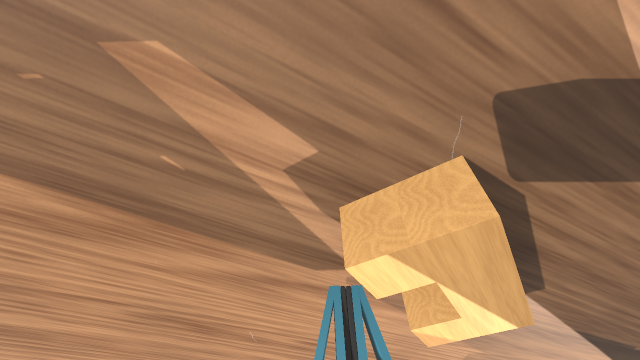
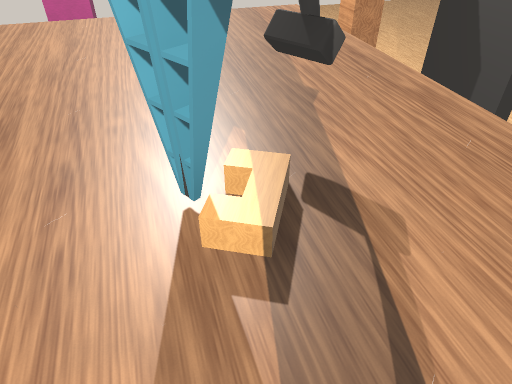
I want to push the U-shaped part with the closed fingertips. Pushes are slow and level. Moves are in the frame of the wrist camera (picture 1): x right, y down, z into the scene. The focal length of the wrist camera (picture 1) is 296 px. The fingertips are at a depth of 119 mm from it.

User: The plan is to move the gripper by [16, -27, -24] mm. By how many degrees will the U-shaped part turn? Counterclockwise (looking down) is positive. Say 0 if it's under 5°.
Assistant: -22
